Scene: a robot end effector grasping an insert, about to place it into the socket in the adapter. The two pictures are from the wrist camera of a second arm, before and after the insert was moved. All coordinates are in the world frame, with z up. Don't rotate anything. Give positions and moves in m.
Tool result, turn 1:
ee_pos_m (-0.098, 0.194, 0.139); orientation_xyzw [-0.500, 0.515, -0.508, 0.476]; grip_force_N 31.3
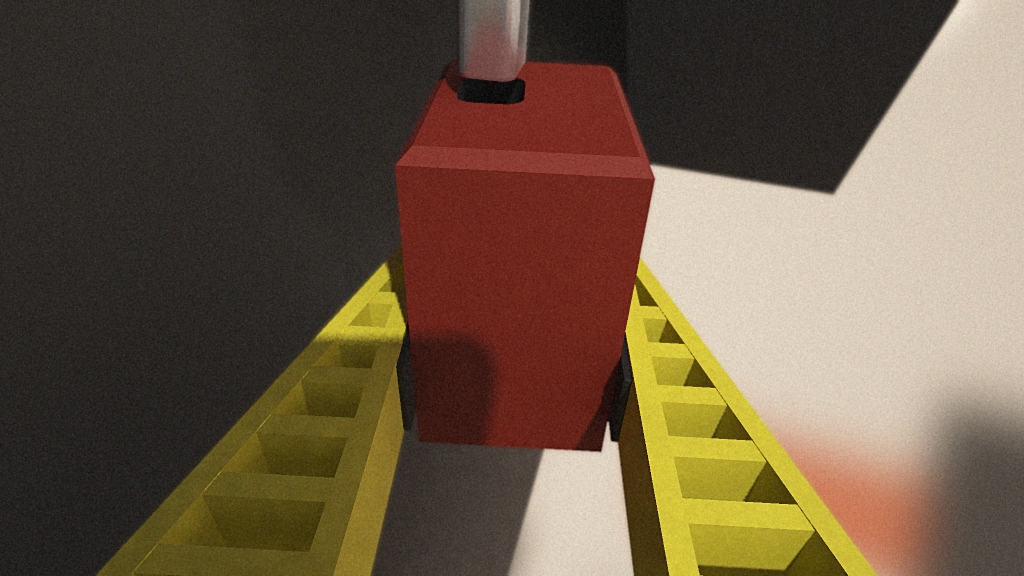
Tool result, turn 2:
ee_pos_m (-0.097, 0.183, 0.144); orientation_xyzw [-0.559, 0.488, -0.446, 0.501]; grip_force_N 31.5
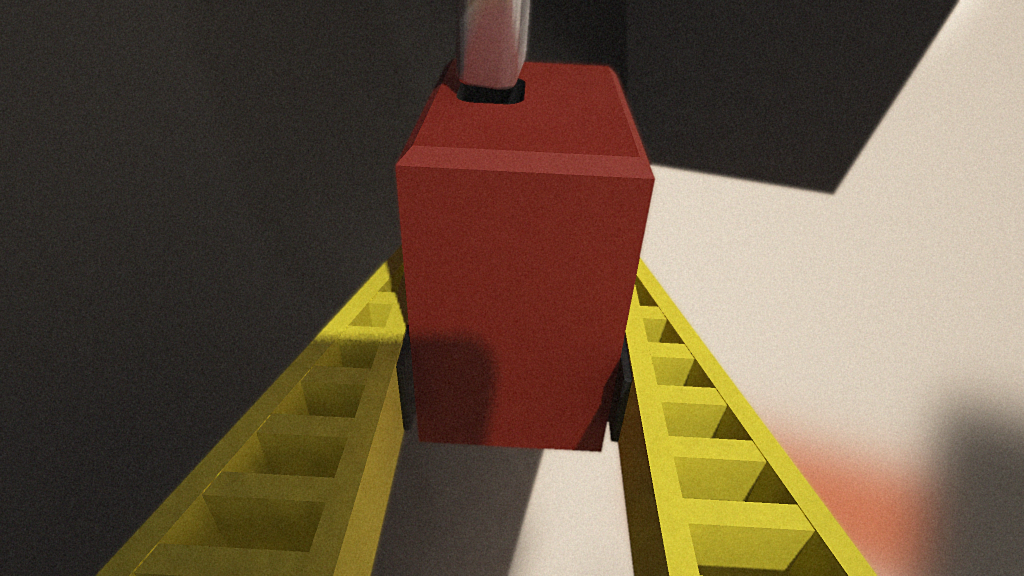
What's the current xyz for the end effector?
(-0.097, 0.183, 0.144)

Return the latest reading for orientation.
[-0.559, 0.488, -0.446, 0.501]
